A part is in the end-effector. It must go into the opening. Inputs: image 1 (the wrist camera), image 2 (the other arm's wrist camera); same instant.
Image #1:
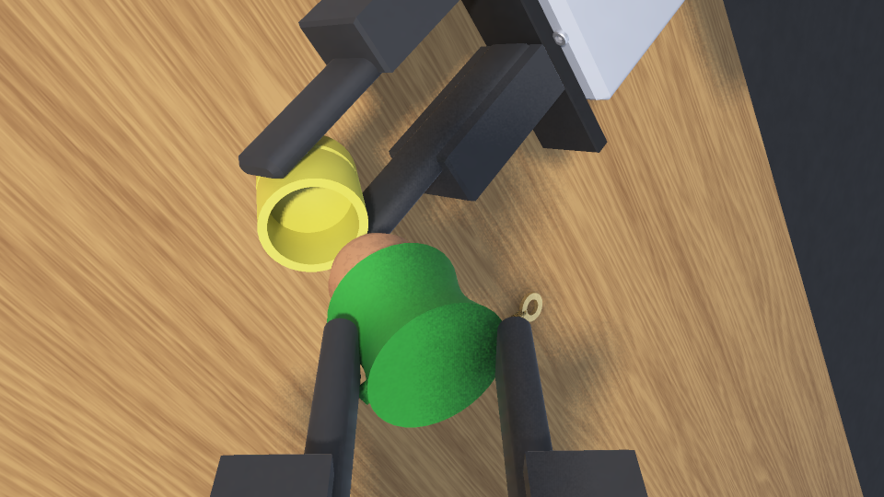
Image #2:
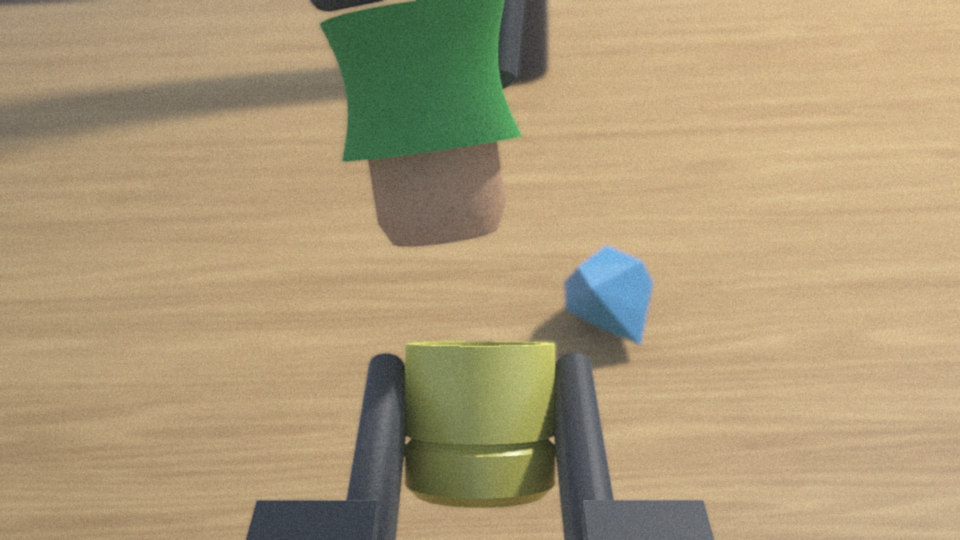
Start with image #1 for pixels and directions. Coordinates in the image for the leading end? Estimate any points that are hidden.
(367, 266)

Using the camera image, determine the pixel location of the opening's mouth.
(313, 226)

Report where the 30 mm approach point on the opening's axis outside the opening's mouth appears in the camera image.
(323, 301)

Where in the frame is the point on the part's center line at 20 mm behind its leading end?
(404, 317)

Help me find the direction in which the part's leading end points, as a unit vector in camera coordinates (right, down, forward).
[-0.44, -0.51, 0.73]

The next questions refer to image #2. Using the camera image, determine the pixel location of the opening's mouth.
(480, 343)

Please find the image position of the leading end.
(445, 236)

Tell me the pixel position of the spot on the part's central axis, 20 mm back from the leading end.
(427, 116)

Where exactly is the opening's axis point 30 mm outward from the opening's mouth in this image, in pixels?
(480, 175)

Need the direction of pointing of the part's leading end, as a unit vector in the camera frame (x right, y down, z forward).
[0.14, 0.98, 0.17]

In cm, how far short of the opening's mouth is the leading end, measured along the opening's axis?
1.8 cm

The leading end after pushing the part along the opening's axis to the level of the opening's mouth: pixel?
(445, 345)

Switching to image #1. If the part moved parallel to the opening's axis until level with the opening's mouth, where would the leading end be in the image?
(358, 224)

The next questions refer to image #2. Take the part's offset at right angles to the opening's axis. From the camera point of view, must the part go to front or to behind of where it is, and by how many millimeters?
To behind, 9 mm

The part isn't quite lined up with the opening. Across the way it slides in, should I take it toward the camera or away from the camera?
away

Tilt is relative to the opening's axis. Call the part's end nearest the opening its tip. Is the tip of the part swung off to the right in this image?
Yes.

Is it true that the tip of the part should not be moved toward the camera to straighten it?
No

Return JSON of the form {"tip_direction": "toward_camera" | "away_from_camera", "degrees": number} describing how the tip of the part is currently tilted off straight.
{"tip_direction": "away_from_camera", "degrees": 12.5}

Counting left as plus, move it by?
-6 mm

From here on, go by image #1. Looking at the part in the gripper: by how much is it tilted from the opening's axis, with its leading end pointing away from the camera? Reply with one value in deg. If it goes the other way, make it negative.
-2.1

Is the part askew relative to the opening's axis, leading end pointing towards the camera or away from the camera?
Towards

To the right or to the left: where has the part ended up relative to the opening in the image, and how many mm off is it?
To the right, 11 mm

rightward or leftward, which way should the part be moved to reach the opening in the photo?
leftward
